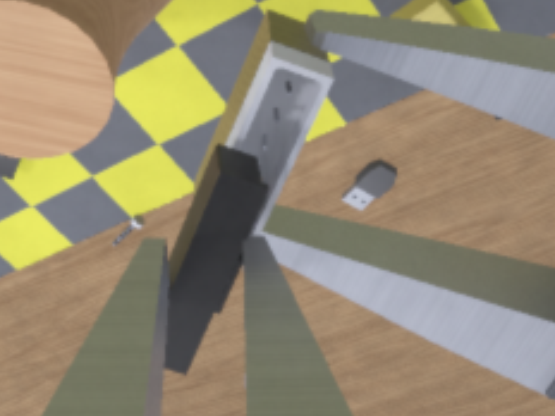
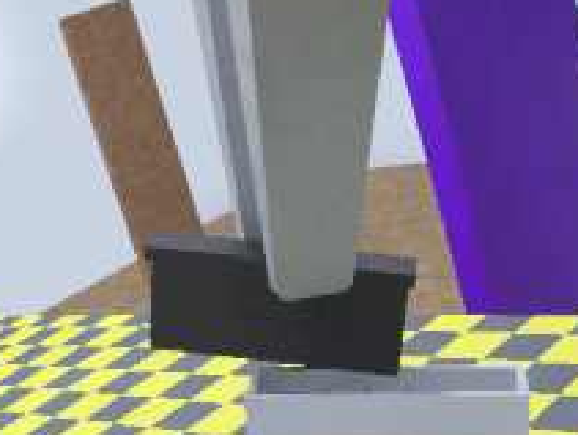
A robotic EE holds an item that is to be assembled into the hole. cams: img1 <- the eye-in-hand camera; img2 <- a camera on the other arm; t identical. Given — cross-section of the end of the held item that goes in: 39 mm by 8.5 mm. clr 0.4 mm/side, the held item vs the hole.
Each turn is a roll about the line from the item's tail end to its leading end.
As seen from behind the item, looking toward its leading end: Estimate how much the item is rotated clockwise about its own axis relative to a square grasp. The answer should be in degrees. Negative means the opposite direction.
22.9

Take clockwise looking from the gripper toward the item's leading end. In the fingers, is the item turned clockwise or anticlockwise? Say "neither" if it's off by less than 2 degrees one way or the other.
clockwise

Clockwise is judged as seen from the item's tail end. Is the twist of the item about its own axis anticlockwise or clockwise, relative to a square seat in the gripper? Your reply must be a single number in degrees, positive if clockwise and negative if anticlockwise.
22.9

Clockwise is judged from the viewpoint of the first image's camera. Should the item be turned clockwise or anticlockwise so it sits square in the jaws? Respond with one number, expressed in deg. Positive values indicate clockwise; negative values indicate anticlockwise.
-22.9
